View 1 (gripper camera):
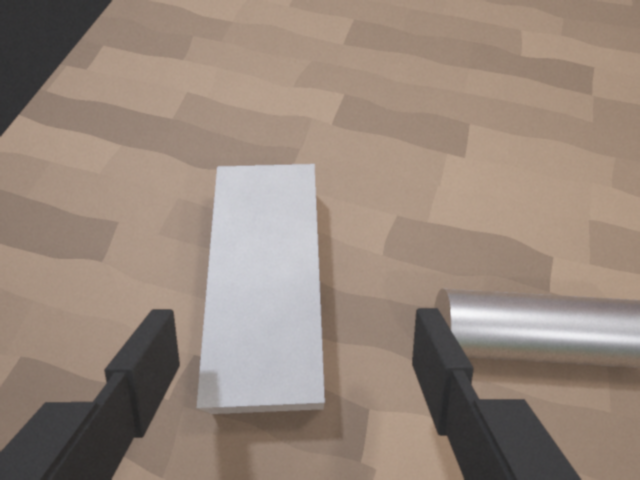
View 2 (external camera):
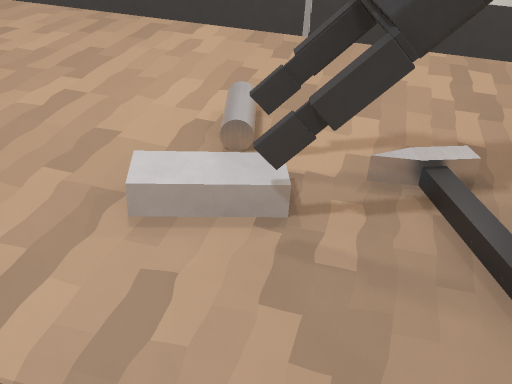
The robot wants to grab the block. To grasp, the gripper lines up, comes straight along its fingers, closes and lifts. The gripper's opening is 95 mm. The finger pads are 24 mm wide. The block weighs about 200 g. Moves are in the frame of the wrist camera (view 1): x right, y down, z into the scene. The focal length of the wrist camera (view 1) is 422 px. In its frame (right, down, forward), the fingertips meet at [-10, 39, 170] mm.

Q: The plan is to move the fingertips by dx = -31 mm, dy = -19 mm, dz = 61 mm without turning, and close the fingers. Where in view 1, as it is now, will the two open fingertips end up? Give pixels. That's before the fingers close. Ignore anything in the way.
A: [158, 277] and [332, 276]

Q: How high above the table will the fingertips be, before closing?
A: 14 mm

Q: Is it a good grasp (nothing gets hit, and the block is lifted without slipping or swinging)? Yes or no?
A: Yes
